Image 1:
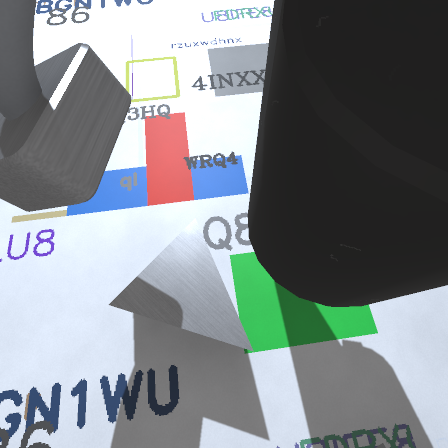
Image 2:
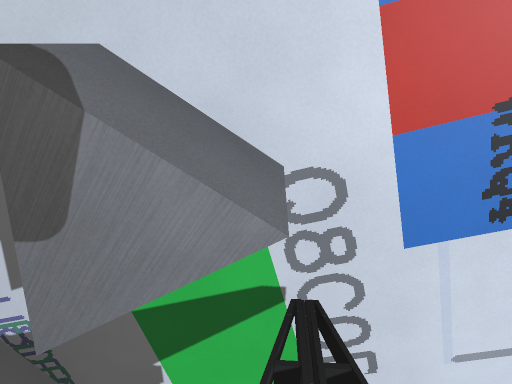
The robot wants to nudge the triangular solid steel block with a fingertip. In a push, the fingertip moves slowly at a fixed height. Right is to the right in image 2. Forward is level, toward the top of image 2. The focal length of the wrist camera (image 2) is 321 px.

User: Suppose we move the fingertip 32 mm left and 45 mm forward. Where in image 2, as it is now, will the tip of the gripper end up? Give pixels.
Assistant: (201, 184)

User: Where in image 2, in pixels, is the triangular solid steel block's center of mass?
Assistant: (138, 194)

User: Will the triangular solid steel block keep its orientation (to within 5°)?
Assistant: No.
